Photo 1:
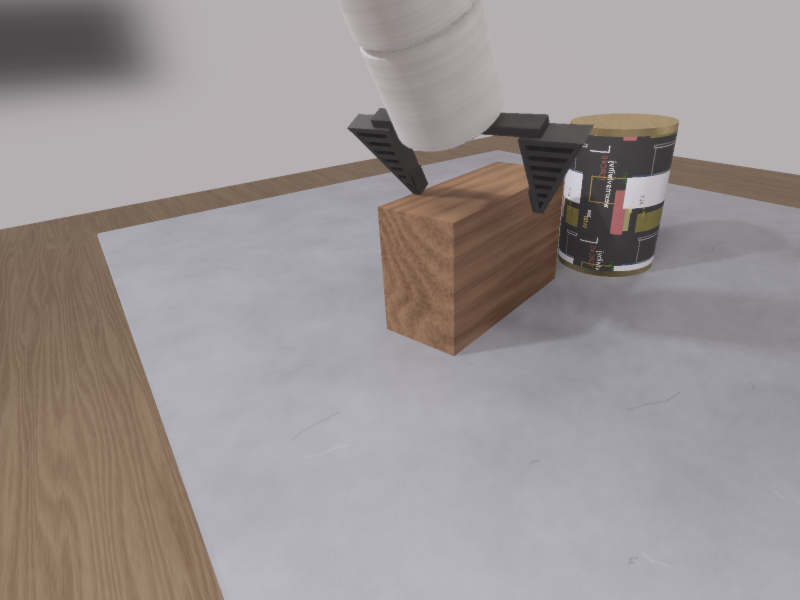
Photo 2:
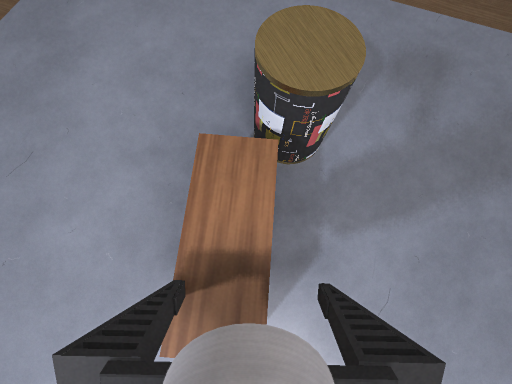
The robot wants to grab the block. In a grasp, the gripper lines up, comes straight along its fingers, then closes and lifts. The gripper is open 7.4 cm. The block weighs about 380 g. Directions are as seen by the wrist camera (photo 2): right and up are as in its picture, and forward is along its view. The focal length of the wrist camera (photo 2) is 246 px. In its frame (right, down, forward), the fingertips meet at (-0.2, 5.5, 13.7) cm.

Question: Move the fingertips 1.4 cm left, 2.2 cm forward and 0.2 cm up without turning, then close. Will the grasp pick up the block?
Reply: Yes.

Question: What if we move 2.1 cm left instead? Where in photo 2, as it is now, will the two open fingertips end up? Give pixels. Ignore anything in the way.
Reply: (147, 288) and (280, 291)

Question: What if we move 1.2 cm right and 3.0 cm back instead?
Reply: (192, 314) and (361, 318)

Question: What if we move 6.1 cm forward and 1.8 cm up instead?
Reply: (207, 236) and (298, 238)

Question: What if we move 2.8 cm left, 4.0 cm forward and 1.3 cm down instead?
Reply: (162, 285) and (264, 287)
